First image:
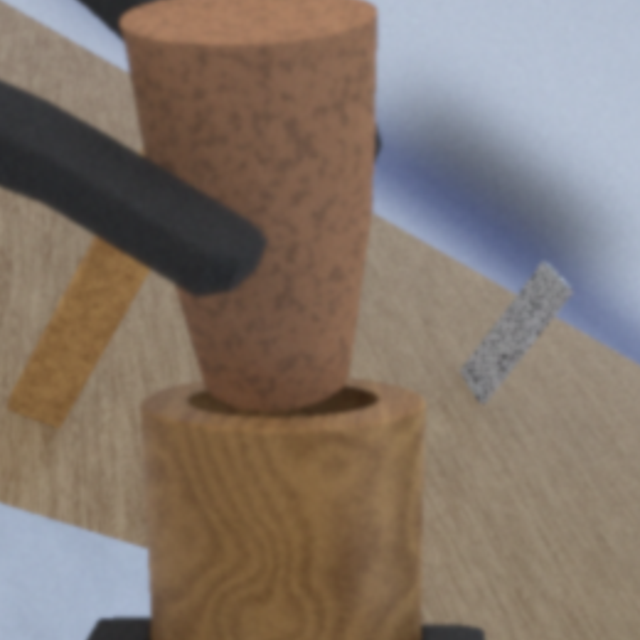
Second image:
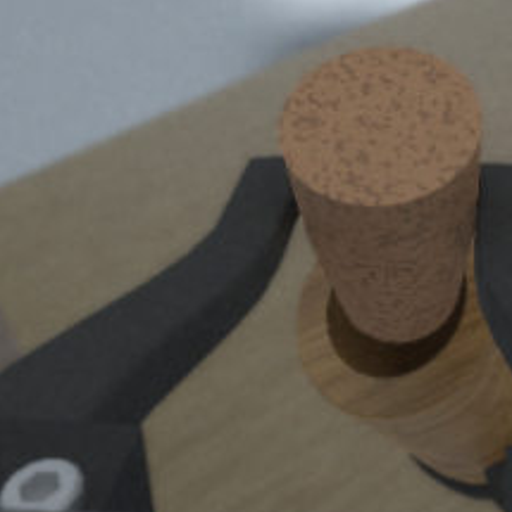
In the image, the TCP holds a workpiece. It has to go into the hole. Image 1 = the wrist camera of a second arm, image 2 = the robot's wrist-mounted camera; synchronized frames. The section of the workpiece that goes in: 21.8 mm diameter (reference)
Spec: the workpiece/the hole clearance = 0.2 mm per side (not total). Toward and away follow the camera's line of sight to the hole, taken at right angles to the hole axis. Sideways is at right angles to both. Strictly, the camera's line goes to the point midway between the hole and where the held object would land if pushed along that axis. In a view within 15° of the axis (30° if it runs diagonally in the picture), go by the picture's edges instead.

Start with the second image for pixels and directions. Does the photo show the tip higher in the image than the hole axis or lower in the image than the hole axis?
Higher
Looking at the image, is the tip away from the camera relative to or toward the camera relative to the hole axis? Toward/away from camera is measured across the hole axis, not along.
Toward
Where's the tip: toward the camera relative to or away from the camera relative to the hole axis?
Toward
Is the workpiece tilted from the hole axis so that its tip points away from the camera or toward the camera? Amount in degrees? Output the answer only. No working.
10 deg away
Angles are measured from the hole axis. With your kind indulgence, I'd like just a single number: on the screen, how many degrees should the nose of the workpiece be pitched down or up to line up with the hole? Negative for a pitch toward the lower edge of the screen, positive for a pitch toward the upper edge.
+19°
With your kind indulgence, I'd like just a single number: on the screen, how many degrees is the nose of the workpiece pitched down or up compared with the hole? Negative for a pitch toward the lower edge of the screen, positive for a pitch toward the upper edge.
-19°
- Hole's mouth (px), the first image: (283, 398)
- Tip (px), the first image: (276, 370)
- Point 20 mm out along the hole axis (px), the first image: (280, 219)
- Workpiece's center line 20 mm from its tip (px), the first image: (263, 197)
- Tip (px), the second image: (399, 286)
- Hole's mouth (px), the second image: (395, 299)
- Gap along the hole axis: 3.5 mm
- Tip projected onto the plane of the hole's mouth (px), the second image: (409, 296)
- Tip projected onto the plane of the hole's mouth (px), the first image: (276, 401)
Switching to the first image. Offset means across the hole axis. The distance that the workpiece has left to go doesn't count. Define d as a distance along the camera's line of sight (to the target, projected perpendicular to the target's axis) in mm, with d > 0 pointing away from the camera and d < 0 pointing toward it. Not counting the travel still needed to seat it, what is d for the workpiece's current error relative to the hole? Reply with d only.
-2.1
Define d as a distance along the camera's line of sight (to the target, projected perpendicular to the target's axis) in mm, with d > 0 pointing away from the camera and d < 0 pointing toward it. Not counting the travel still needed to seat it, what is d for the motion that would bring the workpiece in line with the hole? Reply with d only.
2.1
